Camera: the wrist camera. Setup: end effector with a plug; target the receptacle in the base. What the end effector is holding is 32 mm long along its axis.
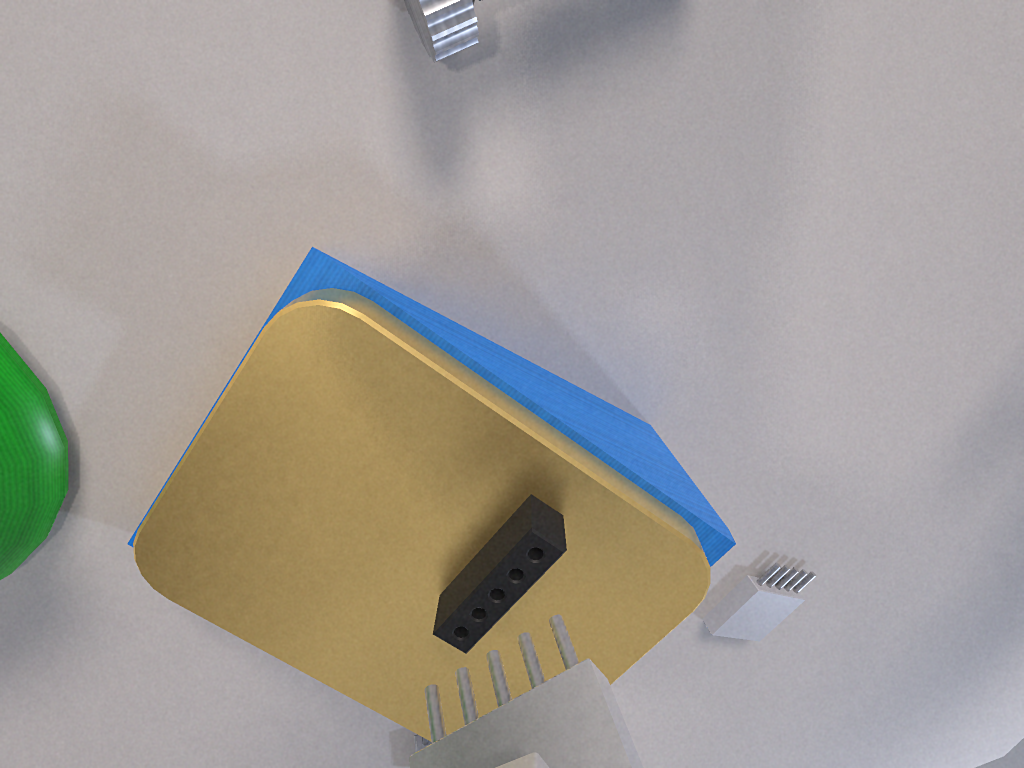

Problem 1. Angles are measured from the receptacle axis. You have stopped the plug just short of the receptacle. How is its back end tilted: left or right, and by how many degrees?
Right, 16°

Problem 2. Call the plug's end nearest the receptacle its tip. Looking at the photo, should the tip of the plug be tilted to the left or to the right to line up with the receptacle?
To the right.

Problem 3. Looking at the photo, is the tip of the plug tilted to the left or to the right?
To the left.

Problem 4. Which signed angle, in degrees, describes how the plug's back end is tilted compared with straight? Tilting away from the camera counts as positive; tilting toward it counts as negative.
+9°

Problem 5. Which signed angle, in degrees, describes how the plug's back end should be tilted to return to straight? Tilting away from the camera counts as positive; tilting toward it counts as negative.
-9°

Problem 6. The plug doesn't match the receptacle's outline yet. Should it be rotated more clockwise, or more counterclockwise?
It should be rotated more counterclockwise.

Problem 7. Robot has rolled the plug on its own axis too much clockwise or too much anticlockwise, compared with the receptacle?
clockwise

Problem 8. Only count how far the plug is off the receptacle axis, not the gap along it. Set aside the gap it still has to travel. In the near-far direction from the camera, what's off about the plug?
It's too near the camera.

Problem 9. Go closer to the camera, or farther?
Farther.

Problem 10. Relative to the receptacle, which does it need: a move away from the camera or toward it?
away
